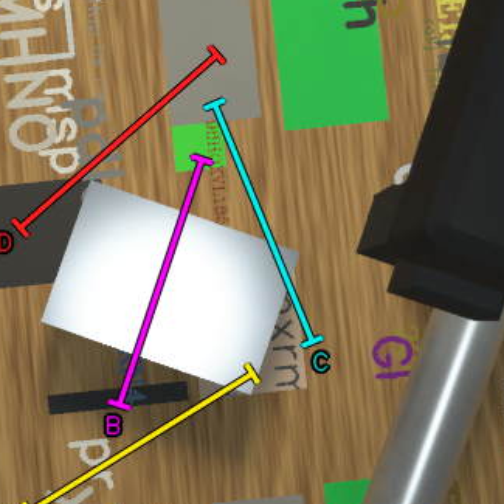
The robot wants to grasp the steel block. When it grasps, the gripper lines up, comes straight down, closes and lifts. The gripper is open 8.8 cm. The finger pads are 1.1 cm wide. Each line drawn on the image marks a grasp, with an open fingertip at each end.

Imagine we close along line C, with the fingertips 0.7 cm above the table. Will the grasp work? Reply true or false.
false
